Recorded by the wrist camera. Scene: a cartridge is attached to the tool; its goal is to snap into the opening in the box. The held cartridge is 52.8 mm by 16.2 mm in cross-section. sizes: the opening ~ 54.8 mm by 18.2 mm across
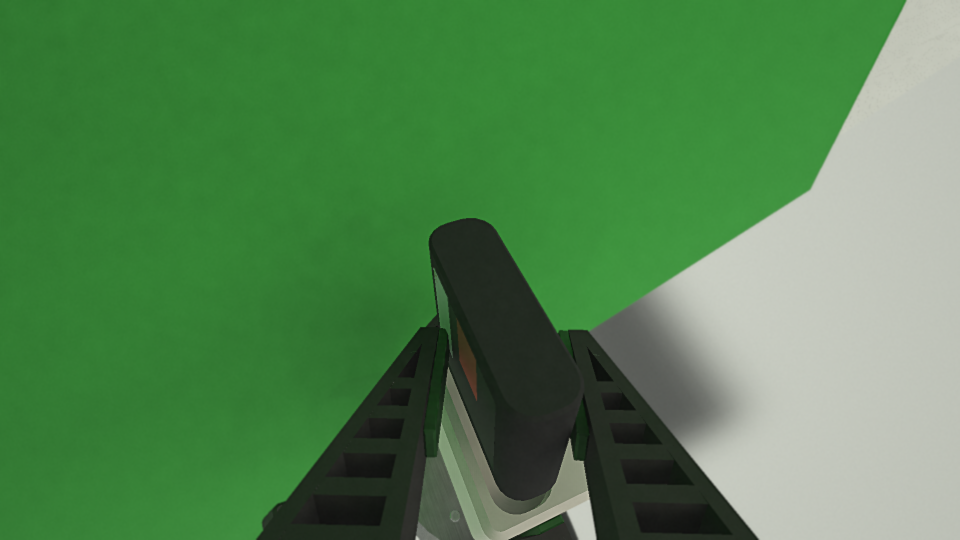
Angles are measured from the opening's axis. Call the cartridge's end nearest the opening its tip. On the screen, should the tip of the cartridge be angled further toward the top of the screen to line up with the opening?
Yes

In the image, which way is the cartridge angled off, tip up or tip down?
Tip down

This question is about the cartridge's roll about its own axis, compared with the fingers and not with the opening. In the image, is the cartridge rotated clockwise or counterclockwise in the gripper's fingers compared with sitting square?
counterclockwise

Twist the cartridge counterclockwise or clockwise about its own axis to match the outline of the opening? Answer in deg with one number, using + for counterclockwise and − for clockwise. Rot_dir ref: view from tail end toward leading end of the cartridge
2

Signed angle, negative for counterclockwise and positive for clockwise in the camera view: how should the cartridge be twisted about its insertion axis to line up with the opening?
-2°

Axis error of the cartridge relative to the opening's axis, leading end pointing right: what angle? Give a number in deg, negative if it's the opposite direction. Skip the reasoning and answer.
5

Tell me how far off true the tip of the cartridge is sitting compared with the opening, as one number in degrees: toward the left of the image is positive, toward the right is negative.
-5°
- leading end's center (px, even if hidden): (494, 402)
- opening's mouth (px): (491, 414)
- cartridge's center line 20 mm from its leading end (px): (495, 364)
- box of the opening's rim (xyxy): [436, 330, 552, 513]
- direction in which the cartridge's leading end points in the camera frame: [0.01, 0.65, 0.76]
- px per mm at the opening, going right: 3.4

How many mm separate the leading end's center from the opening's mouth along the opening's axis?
Can't tell exactly from nearly end-on: probably 1 to 17 mm. A look from the side would settle it.
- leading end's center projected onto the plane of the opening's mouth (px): (489, 413)
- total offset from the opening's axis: 0.6 mm
